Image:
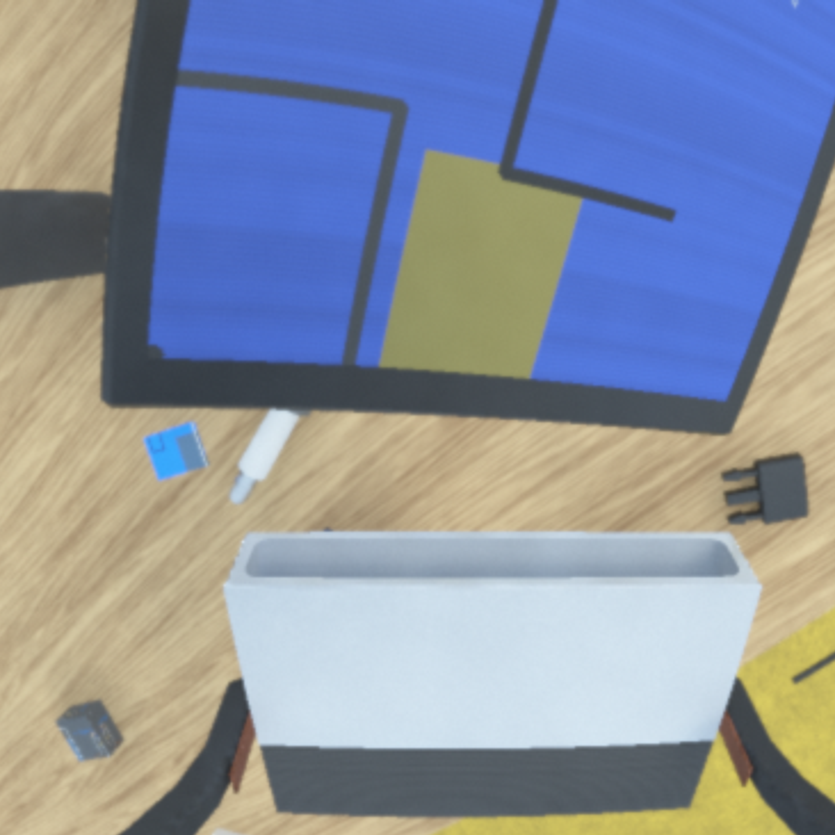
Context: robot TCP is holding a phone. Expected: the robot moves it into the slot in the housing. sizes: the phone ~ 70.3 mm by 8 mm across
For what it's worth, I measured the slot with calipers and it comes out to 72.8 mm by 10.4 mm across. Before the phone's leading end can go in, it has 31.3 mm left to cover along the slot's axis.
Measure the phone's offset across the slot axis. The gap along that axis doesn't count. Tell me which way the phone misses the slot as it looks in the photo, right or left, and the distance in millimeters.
Left, 5 millimeters
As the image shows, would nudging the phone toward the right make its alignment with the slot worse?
No
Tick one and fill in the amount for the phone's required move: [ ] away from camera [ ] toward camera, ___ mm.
Away from camera, 20 mm
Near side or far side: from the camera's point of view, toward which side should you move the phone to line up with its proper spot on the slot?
Far side
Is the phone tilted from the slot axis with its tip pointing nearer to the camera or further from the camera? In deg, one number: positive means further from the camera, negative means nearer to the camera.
1
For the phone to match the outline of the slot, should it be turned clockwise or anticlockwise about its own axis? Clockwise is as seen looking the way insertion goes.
Clockwise
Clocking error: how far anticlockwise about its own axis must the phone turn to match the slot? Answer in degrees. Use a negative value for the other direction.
-21
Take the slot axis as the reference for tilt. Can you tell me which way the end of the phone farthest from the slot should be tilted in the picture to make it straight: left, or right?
Left
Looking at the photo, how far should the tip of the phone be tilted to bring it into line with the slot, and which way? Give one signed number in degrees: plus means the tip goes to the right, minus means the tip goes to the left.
13°
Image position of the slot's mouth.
[496, 557]
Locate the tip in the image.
[462, 403]
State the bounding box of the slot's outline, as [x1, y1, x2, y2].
[241, 538, 743, 577]
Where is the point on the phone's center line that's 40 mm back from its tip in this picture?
[567, 9]
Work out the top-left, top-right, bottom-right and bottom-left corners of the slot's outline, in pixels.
[256, 538], [722, 538], [743, 576], [241, 577]
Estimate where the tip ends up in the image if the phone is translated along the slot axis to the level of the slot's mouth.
[459, 643]
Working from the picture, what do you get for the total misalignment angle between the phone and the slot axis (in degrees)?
13 degrees
